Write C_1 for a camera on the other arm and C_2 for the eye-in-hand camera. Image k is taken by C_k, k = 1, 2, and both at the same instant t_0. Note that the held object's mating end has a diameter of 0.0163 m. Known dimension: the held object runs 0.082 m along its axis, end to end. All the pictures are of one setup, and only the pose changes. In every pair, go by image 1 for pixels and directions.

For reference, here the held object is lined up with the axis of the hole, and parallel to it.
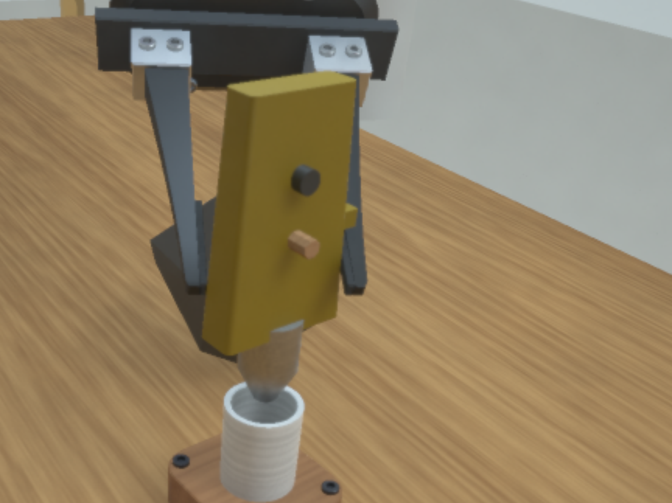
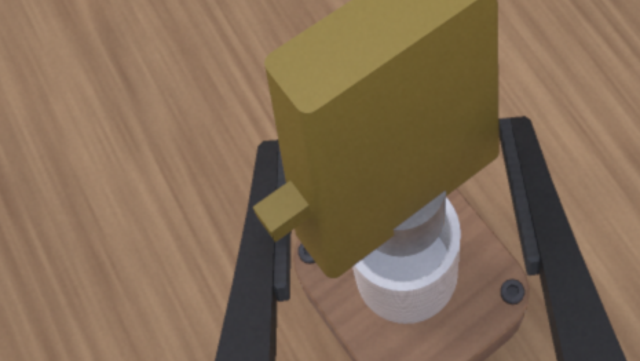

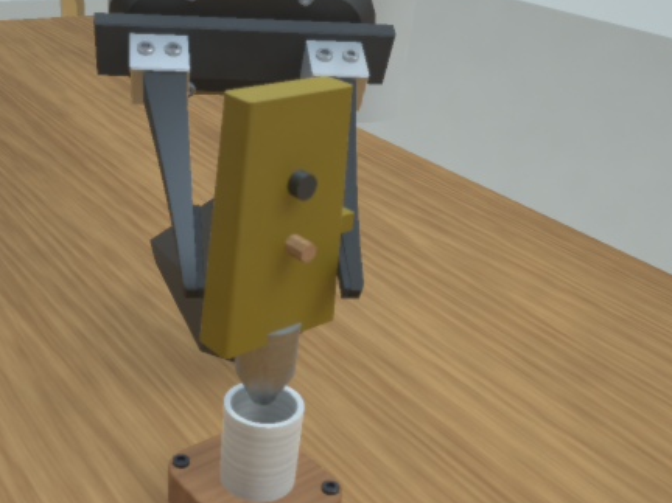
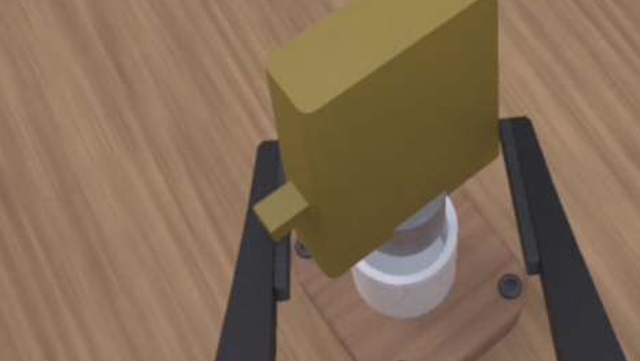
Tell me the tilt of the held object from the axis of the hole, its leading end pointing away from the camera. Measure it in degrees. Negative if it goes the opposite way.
0
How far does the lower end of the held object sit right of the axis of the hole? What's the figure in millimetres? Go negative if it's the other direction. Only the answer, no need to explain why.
-1
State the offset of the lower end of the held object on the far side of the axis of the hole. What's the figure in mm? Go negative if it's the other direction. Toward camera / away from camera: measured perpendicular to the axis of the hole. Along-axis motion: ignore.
1
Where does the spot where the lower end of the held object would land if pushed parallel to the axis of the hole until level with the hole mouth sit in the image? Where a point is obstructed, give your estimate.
(262, 401)

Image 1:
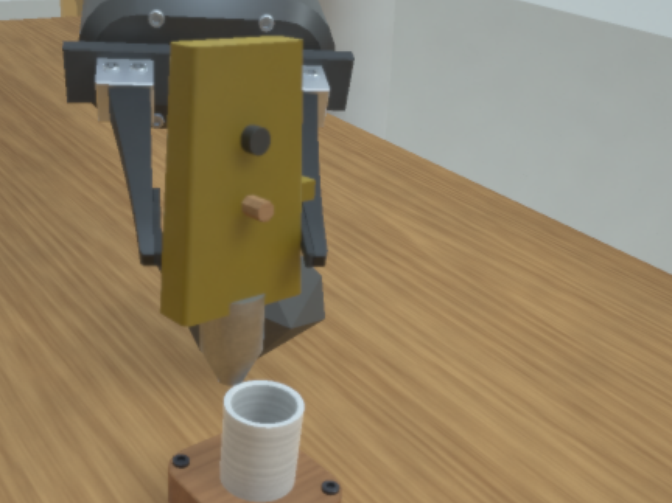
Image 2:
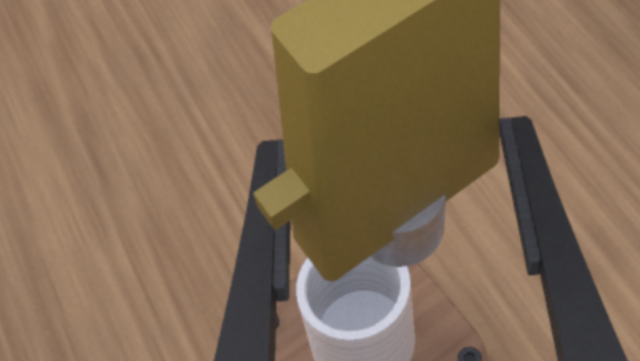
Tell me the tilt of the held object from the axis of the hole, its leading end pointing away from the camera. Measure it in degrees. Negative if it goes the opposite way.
-6
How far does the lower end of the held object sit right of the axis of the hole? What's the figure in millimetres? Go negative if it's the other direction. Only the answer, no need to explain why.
-10
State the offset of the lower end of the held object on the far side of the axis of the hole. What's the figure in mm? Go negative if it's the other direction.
-4
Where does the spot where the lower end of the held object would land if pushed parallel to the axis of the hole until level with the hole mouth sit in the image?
(228, 408)

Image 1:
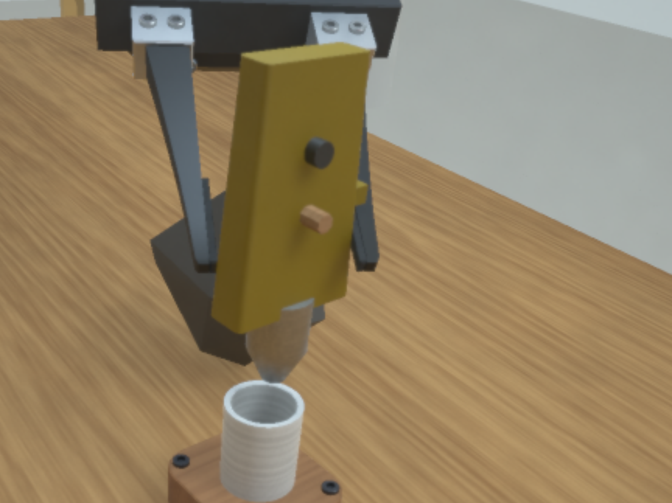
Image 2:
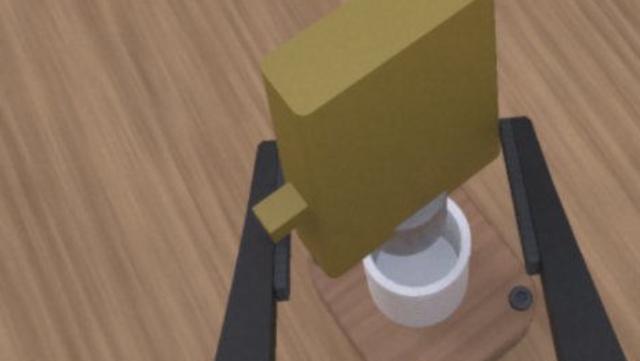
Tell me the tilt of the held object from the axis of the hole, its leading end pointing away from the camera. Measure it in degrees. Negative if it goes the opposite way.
0
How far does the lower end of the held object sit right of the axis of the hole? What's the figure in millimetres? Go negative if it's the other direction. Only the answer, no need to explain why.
2
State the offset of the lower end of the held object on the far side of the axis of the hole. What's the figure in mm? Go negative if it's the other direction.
1
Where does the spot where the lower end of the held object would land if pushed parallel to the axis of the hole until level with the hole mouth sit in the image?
(270, 402)

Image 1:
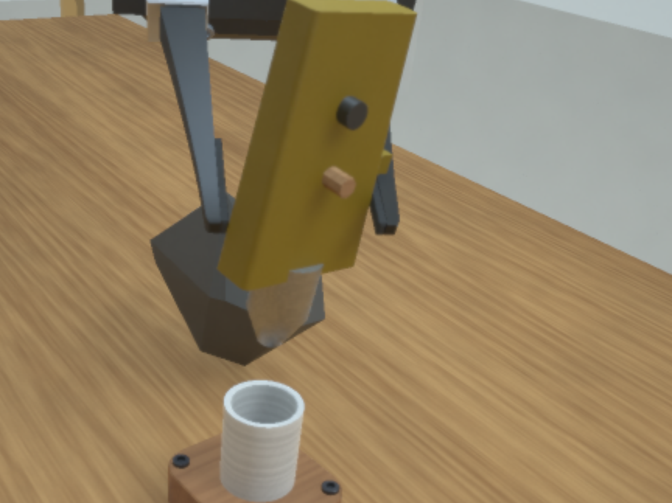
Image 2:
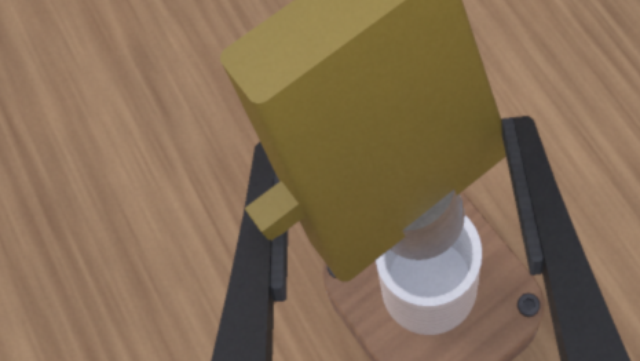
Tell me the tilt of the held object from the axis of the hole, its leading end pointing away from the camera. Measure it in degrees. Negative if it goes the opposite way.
2
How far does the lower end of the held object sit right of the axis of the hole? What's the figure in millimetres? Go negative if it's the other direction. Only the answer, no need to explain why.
0
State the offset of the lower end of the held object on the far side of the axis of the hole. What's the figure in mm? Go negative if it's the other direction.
2
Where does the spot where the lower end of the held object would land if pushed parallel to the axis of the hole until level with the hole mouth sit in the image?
(264, 398)

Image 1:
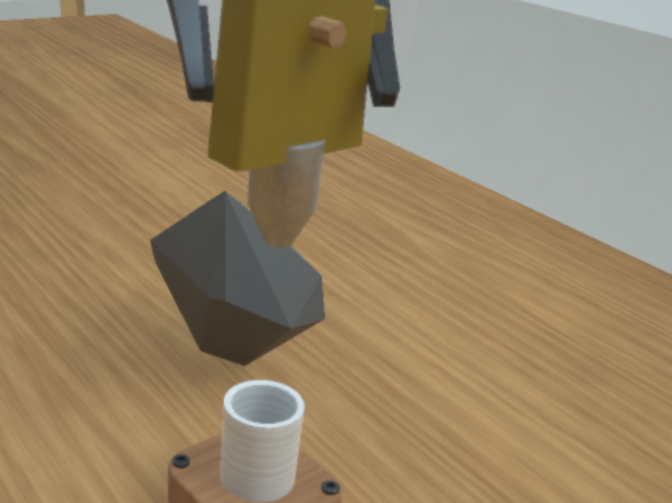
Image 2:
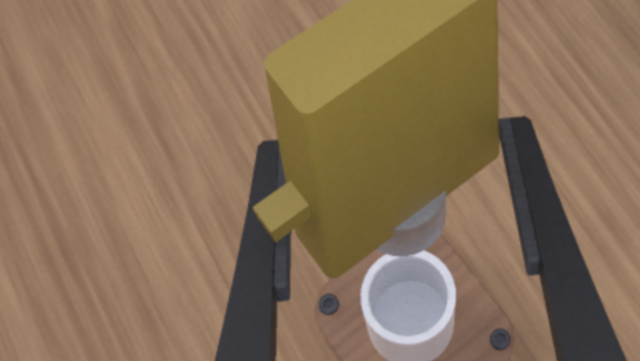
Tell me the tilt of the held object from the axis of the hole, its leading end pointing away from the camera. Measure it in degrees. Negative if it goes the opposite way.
0
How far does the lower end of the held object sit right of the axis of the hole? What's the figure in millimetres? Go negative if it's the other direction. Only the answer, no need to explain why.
0
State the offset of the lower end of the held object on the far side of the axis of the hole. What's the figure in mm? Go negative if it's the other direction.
0
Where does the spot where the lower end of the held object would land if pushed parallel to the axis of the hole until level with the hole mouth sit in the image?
(263, 403)
